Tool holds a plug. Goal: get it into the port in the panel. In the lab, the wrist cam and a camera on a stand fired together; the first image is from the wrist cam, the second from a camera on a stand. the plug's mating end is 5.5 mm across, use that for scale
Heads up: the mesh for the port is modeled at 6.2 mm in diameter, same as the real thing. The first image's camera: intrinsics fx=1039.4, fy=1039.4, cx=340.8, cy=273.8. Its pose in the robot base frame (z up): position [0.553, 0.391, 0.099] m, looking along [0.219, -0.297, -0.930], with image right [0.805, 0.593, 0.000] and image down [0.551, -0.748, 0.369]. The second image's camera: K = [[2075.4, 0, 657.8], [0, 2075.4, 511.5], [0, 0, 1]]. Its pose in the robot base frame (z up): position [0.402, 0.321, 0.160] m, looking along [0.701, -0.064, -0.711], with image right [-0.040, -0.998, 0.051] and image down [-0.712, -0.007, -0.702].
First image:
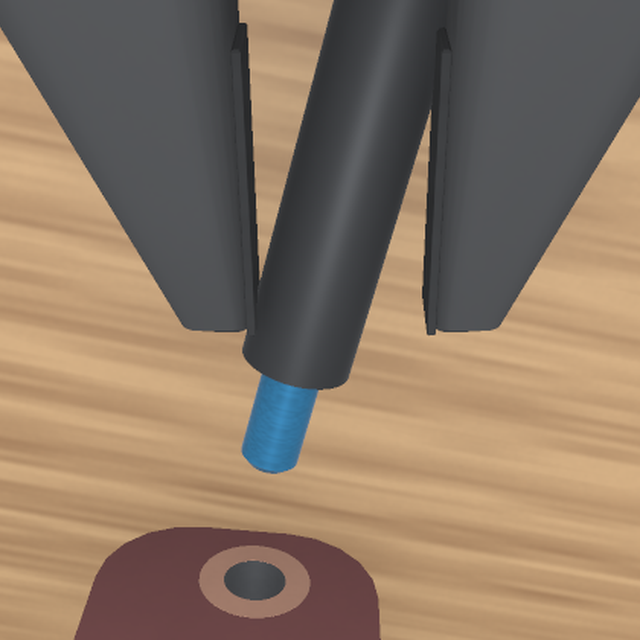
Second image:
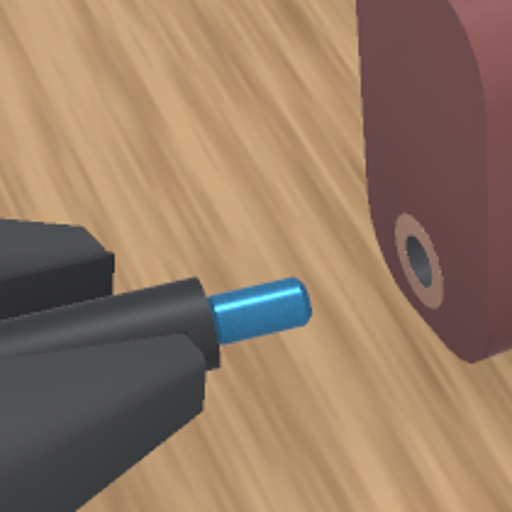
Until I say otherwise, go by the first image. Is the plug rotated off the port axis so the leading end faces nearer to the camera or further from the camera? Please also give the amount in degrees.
0°

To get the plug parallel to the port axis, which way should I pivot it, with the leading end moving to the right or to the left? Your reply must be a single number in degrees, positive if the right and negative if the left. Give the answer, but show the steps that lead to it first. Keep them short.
Leading end at x=267, y=461
30 mm back along its center line: x=351, y=166
If it were straight, that would be at x=293, y=157
The difference has a component of 58.8 px to the right
At about 11.78 px/mm, that's 58.8 / 11.78 = 5.0 mm
Its tail end leans asin(5.0 / 30) = 10° that way, so its leading end points to the left
So: 10
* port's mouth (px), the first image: x=254, y=580
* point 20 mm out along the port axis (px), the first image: x=269, y=404
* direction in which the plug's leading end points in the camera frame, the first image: [-0.26, 0.90, 0.35]
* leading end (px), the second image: x=306, y=299
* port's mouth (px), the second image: x=419, y=261
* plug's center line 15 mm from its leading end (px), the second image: x=170, y=331
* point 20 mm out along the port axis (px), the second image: x=255, y=318
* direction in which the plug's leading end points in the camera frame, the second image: [0.92, -0.26, 0.31]
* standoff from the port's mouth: 13.7 mm
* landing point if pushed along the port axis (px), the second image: x=418, y=260
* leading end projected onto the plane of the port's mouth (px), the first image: x=257, y=579

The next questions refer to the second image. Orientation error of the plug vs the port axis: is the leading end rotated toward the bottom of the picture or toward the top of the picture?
down

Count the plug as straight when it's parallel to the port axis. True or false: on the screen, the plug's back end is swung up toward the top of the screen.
True
